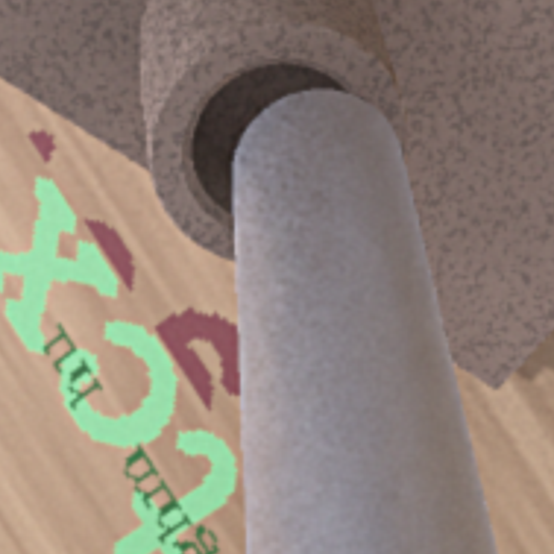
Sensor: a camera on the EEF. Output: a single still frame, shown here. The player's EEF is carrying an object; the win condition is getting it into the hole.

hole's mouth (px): [279, 151]
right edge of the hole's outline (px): [364, 129]
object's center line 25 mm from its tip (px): [330, 263]
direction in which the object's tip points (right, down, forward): [0.03, -0.56, 0.82]
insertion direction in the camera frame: [-0.03, -0.65, 0.76]
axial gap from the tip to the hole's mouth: 6 mm
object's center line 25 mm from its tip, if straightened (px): [344, 288]
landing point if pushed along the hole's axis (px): [311, 148]
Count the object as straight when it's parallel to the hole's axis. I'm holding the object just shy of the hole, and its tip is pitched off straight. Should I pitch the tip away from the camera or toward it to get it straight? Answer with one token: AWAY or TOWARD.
TOWARD
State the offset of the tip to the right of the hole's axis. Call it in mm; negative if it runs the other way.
4
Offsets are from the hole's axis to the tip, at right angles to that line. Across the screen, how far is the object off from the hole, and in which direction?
4 mm to the right
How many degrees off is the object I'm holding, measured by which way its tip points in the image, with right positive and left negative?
2°
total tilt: 7°
